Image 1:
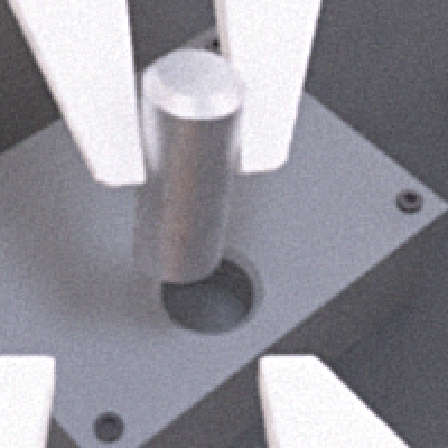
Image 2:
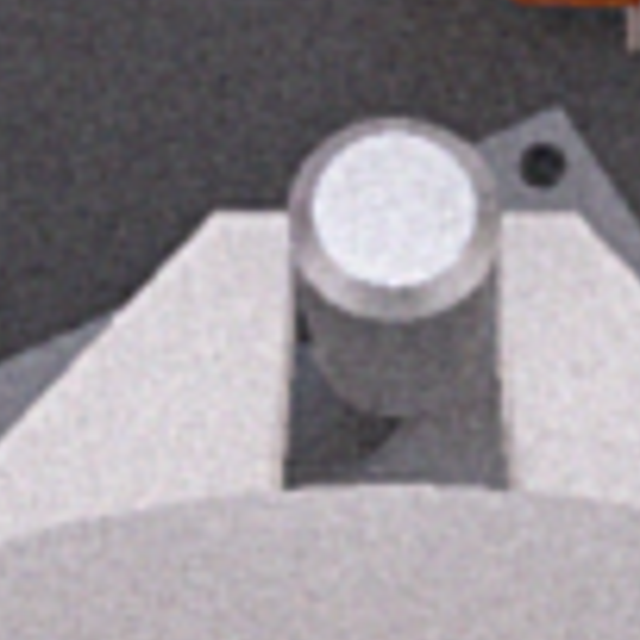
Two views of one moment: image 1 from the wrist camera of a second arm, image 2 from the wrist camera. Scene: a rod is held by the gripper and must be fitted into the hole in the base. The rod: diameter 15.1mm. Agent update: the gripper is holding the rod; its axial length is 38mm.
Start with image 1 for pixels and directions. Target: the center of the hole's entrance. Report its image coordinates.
(207,288)
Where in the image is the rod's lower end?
(175,257)
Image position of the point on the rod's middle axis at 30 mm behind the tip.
(191,119)
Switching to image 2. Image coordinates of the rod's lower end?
(396,341)
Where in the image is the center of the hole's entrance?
(325,379)
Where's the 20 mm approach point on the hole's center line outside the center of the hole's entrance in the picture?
(332,302)
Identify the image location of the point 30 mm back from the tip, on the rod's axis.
(394,244)
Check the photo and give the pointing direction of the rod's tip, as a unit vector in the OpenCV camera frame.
[0.01, 0.38, 0.93]
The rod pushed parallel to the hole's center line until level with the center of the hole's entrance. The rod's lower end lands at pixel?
(388,381)
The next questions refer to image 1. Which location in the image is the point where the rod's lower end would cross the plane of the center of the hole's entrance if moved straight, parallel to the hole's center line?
(173,293)
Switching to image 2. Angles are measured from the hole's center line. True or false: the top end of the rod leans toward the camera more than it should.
True
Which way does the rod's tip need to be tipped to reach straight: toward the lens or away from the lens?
Toward the lens, by 7°.
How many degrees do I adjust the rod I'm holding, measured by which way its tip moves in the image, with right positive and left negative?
-3°
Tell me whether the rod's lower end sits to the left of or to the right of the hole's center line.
right
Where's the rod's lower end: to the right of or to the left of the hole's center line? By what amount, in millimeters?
right, 6.1 mm
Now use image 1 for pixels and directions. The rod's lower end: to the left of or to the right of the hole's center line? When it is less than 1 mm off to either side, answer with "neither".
left
